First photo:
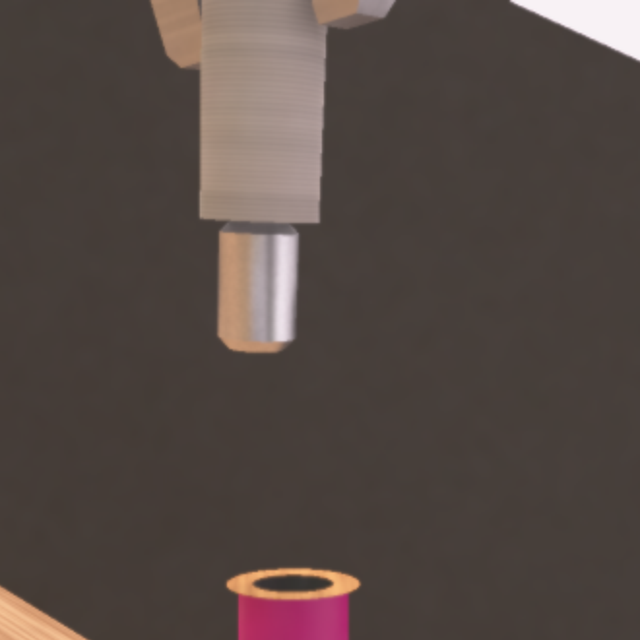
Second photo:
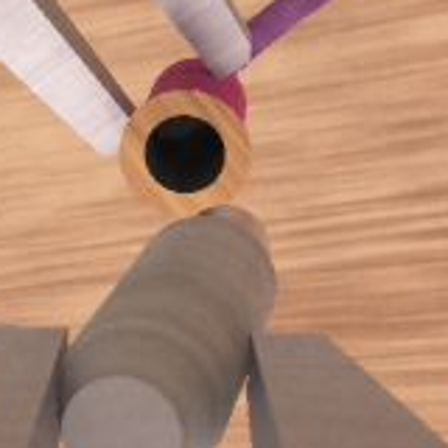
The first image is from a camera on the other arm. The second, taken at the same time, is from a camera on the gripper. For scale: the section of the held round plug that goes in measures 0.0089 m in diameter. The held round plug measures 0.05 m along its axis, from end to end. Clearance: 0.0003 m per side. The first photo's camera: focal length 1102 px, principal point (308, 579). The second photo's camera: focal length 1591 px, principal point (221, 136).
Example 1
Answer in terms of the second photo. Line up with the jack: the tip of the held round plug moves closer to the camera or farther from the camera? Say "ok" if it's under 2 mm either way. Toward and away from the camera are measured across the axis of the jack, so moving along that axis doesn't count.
ok

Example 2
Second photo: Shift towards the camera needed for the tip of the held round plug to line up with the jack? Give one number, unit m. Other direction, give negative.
0.0004

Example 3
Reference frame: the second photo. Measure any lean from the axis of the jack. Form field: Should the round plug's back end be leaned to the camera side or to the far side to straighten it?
The back end should be leaned 3° to the far side.

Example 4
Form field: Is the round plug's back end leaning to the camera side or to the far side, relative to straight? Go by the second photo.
The back end leans 3° to the camera side.

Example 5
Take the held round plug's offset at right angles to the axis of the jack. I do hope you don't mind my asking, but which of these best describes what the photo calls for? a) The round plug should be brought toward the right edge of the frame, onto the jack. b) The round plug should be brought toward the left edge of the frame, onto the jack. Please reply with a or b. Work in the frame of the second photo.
b

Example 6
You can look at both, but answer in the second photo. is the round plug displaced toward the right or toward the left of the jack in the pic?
toward the right

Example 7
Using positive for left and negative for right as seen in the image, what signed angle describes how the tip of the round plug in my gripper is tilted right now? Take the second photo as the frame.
-6°

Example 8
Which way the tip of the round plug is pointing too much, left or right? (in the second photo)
It points too much to the right.
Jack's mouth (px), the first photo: (293, 583)
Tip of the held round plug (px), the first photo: (256, 348)
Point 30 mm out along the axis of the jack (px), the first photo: (291, 317)
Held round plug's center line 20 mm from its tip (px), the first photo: (260, 162)
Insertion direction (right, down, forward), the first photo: [0.00, 0.98, 0.22]
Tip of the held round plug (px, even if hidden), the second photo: (228, 244)
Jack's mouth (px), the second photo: (184, 154)
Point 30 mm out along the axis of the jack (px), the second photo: (162, 239)
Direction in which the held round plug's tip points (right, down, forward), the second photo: [0.15, -0.20, 0.97]
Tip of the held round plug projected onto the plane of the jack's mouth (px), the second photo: (239, 168)
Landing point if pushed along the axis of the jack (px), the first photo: (259, 574)
